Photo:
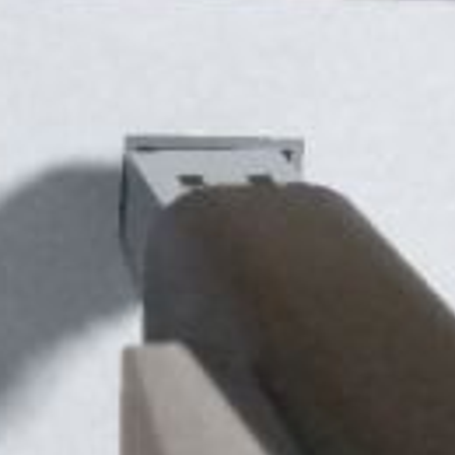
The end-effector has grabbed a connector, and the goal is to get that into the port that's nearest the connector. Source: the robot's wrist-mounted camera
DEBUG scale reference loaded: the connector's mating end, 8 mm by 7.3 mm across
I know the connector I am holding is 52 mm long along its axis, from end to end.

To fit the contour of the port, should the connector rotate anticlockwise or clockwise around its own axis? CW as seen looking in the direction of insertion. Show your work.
Across its tip, its midline runs from (125, 218) to (274, 215)
Matched to the port, that would run from (125, 214) to (274, 219)
So it's rolled about 3° anticlockwise
=> clockwise
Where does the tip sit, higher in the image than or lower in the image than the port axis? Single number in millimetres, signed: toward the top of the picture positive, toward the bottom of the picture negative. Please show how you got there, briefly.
Tip at (200, 216), port at (209, 221)
Gap along the axis ≈ 4.0 mm
Pushed straight in, it lands at (180, 196)
Its miss has a component of 26.2 px toward the top of the picture
Scale that way ≈ 18.0 px/mm
Offset = 26.2 / 18.0 = 1.5 mm
=> 1.5
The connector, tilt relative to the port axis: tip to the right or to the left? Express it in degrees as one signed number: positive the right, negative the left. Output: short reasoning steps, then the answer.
Tip at (200, 216)
30 mm back along its center line: (360, 444)
If it were straight, that would be at (410, 422)
The difference has a component of 48.4 px to the left
At about 23.86 px/mm, that's 48.4 / 23.86 = 2.0 mm
Its rear end leans asin(2.0 / 30) = 4° that way, so its tip points to the right
=> 4
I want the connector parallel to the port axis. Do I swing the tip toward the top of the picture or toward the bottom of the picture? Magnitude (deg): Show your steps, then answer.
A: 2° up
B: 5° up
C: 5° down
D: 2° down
Tip at (200, 216)
30 mm back along its center line: (360, 444)
If it were straight, that would be at (410, 422)
The difference has a component of 19.5 px toward the bottom of the picture
At about 24.29 px/mm, that's 19.5 / 24.29 = 0.8 mm
Its rear end leans asin(0.8 / 30) = 2° that way, so its tip points toward the top of the picture
=> D
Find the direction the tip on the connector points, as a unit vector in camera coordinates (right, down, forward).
[-0.10, -0.11, 0.99]
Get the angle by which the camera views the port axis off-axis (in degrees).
23°
